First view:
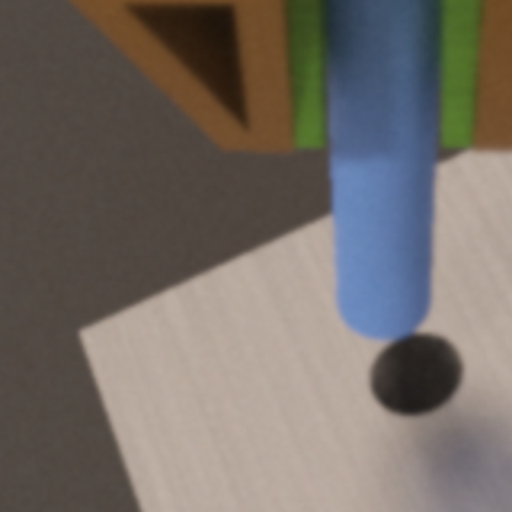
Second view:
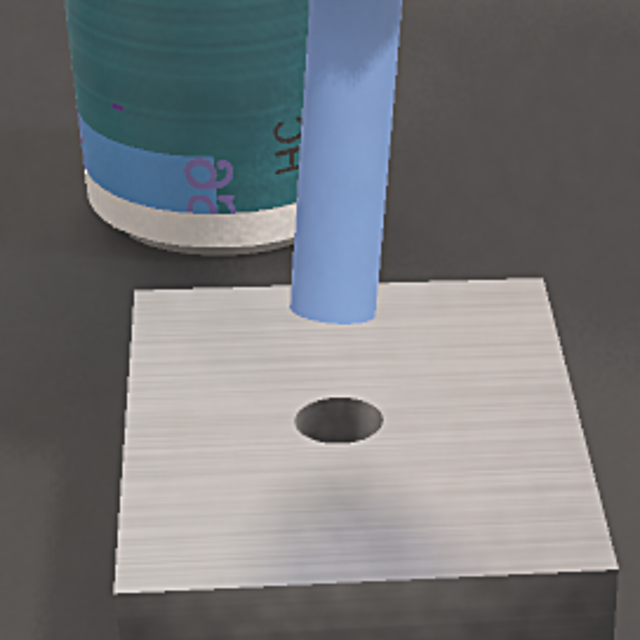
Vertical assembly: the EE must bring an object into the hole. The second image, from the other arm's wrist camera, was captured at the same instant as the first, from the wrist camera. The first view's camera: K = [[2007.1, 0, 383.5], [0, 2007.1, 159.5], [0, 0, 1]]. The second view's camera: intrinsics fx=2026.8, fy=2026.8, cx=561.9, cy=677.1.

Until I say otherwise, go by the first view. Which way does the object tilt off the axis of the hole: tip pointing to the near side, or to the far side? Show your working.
Tip at (384, 299)
30 mm back along its center line: (384, 32)
If it were straight, that would be at (269, 28)
The difference has a component of 38.6 px to the near side
At about 12.15 px/mm, that's 38.6 / 12.15 = 3.2 mm
Its tail end leans asin(3.2 / 30) = 6° that way, so its tip points to the far side
=> far side
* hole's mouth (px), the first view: (416, 373)
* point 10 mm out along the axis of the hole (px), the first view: (385, 301)
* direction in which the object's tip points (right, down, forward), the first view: [0.00, 0.58, 0.81]
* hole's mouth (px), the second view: (338, 420)
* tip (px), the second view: (332, 311)
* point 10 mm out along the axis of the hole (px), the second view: (334, 312)
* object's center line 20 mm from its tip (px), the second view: (352, 53)
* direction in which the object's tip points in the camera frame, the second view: [-0.12, 0.89, 0.44]
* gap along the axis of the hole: 10.2 mm
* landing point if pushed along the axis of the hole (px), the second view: (337, 420)
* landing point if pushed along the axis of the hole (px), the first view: (414, 372)
